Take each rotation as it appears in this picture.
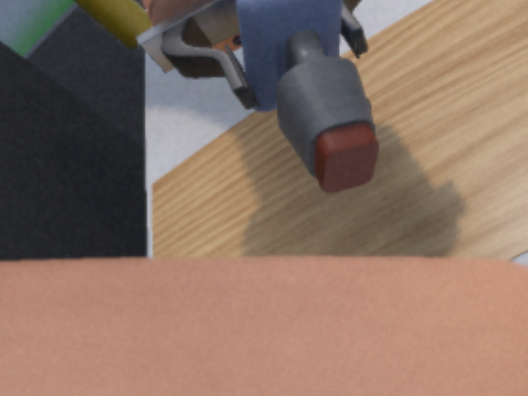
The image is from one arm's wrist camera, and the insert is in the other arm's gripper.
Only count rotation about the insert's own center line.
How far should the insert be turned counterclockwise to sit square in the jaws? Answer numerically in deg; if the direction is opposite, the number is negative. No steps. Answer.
18
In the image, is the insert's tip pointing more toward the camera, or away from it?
toward
